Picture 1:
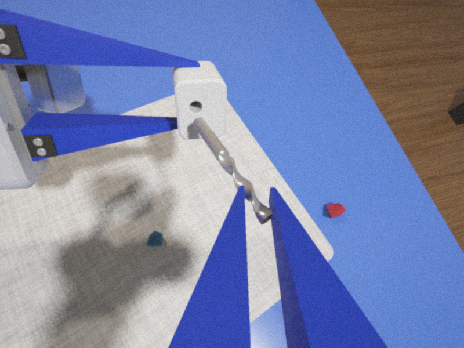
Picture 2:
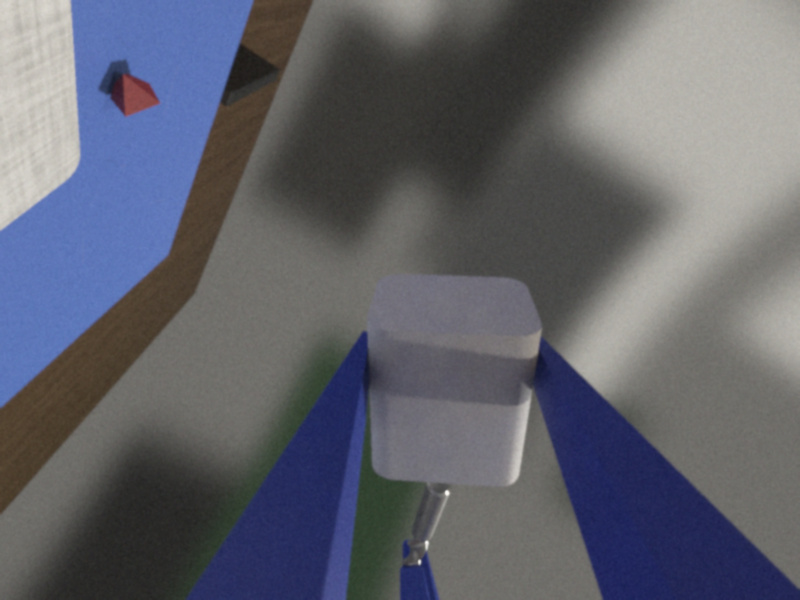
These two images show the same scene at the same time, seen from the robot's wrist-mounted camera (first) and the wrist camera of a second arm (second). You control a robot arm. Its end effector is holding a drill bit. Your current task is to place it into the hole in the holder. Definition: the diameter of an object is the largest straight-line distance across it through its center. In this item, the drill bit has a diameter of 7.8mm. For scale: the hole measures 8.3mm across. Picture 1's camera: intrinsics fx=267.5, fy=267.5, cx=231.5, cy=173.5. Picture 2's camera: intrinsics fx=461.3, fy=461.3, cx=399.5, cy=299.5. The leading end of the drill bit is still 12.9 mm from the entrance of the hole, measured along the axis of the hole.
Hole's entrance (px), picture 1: (196, 107)
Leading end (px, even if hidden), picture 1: (198, 121)
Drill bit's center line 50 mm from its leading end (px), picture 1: (234, 171)
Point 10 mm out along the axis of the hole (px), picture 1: (197, 113)
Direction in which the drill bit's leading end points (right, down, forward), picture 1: [-0.45, -0.64, 0.63]
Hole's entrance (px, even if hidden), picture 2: (456, 453)
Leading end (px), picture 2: (439, 483)
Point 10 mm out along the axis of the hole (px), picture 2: (454, 477)
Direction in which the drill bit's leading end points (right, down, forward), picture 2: [0.12, -0.74, -0.66]
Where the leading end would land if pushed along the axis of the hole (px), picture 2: (441, 452)
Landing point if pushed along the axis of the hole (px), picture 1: (196, 113)
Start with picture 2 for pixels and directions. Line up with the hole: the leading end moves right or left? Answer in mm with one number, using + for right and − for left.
+4.5
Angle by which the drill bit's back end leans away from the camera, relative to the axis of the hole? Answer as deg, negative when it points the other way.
+15
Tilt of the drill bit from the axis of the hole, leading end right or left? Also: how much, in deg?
Right, 9 degrees
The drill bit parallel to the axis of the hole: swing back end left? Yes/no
No
